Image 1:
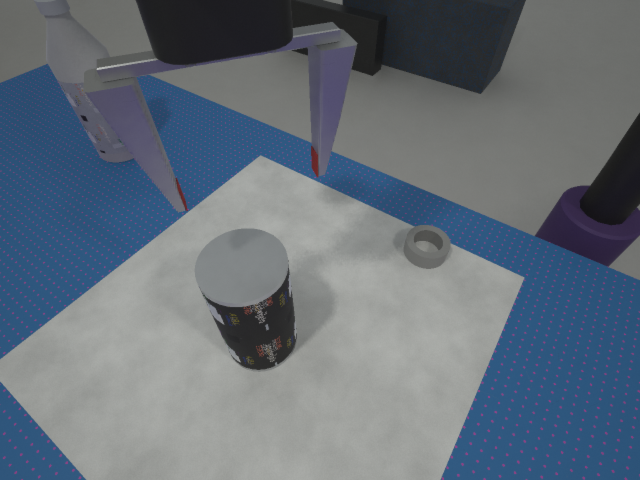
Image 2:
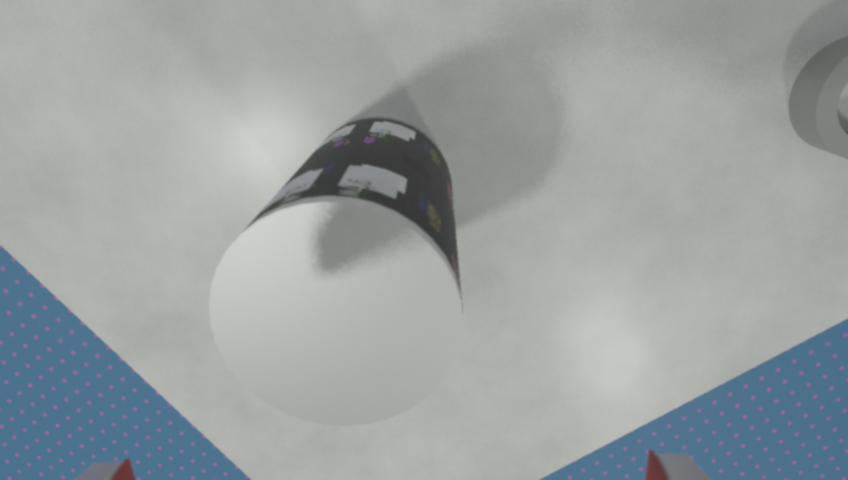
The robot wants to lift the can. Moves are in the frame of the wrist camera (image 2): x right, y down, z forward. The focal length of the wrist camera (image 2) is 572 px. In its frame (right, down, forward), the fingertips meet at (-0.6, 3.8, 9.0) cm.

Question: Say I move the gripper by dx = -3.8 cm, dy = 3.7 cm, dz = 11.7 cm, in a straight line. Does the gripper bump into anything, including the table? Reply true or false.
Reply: false
